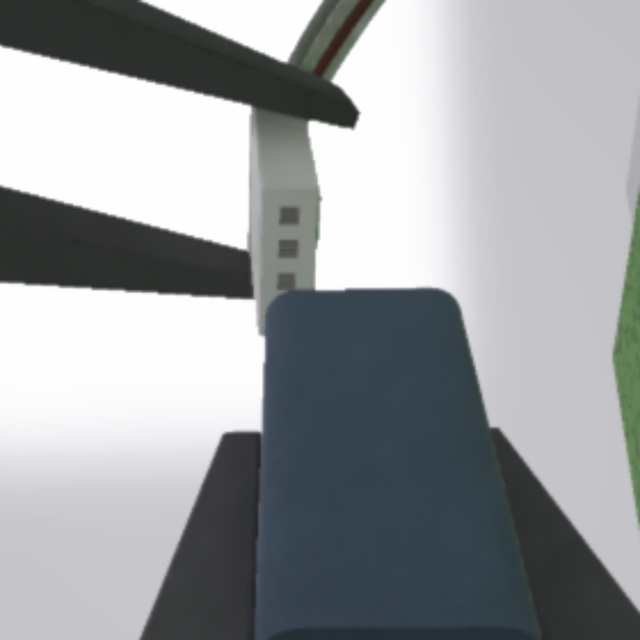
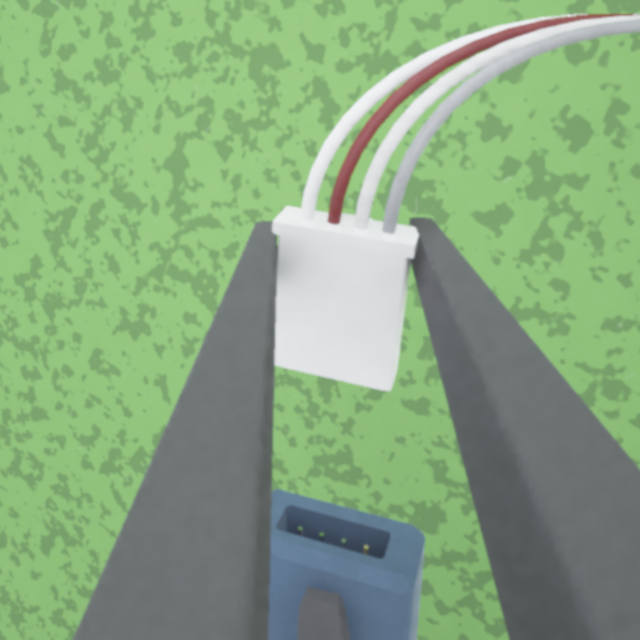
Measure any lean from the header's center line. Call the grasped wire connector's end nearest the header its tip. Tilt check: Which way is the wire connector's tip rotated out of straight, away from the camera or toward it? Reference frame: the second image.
The tip is rotated 4° away from the camera.
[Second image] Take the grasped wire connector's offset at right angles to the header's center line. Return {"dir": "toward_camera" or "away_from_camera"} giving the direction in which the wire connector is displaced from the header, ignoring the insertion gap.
{"dir": "toward_camera"}
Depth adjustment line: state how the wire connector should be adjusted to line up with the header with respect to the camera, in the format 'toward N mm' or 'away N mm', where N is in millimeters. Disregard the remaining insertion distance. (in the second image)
away 5.9 mm
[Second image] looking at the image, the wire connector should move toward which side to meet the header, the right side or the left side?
the right side
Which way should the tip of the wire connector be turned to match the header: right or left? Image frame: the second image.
Right
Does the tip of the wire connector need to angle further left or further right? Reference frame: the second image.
Further right
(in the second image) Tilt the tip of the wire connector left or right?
Right
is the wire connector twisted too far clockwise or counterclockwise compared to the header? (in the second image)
counterclockwise
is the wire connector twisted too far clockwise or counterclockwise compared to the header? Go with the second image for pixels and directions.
counterclockwise
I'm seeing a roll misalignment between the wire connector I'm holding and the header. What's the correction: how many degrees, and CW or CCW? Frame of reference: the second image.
3° CW
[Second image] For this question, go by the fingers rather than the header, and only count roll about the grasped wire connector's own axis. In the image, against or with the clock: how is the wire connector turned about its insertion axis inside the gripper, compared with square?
with the clock
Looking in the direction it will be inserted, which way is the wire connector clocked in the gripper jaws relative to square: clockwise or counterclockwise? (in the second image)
Clockwise
